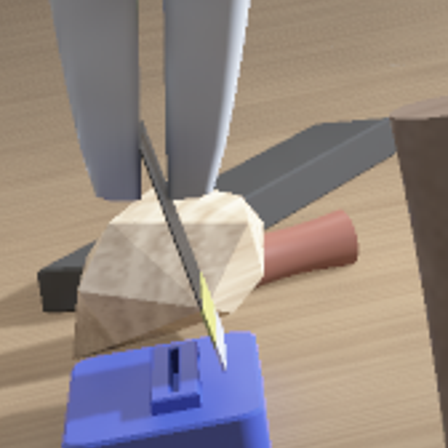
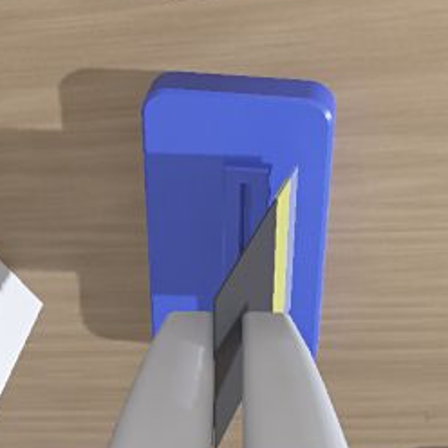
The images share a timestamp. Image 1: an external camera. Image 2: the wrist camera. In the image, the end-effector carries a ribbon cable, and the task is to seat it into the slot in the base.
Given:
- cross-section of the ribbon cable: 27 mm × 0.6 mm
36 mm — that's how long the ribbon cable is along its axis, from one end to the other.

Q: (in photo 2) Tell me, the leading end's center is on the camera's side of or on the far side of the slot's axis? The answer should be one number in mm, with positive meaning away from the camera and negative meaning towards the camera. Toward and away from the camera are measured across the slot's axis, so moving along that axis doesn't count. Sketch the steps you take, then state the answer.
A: Photo 2: leading end at (292, 239), slot at (244, 259)
Photo 1: leading end at (223, 351), slot at (173, 369)
Let g be the gap along the axis, d the offset away from photo 2's camera, and s the offset to the right in photo 2
s ≈ 6.9 mm
In photo 2 it looks -4.8 mm out along the axis: 0.58 g + 0.81 d - 0.03 s = -4.8
In photo 1 it looks 1.3 mm out along the axis: 0.97 g - 0.23 d - 0.04 s = 1.3
Solving: g = 0.2 mm, d = -5.8 mm
=> -5.8

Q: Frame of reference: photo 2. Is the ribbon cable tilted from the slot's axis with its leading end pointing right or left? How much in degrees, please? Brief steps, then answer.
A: Leading end at (292, 239)
30 mm back along its center line: (229, 353)
If it were straight, that would be at (269, 360)
The difference has a component of 41.0 px left
At about 7.25 px/mm, that's 41.0 / 7.25 = 5.7 mm
Its rear end leans asin(5.7 / 30) = 11° that way, so its leading end points right
=> right, 11°
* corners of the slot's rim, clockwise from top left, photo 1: (169, 348), (178, 347), (178, 390), (169, 392)
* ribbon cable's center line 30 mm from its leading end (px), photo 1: (154, 169)
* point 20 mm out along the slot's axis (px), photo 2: (225, 335)
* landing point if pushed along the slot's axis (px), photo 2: (292, 238)
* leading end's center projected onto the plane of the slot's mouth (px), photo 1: (223, 352)
